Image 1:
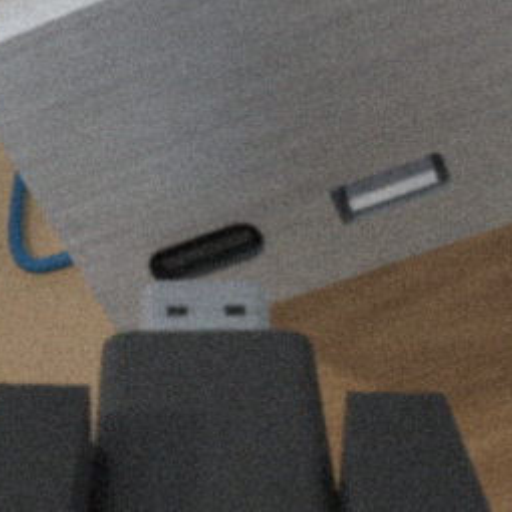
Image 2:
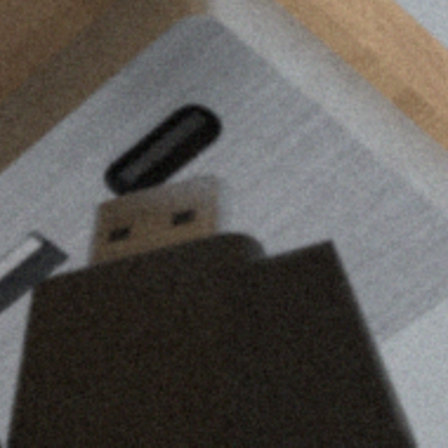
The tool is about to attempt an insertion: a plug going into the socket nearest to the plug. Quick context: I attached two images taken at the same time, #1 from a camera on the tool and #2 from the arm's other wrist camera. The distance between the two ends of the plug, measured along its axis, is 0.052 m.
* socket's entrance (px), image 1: [206, 254]
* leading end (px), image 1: [204, 297]
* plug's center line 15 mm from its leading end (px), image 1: [208, 402]
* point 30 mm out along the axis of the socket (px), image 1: [199, 472]
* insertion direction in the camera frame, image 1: [0.03, -0.44, 0.90]
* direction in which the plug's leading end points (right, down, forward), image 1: [-0.02, -0.42, 0.91]
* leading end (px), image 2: [163, 205]
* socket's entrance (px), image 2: [162, 153]
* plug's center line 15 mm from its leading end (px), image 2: [156, 336]
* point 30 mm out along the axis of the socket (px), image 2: [161, 407]
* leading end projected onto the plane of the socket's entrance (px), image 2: [163, 154]
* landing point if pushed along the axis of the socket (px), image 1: [205, 253]
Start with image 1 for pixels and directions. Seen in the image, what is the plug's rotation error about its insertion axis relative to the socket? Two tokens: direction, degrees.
clockwise 24.7
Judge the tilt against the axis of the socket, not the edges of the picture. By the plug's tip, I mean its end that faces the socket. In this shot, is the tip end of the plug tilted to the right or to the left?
It's tilted to the left.
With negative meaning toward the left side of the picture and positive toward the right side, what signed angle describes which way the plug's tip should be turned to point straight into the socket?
+2.6°
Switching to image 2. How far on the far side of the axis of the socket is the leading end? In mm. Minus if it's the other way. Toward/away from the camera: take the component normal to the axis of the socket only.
0
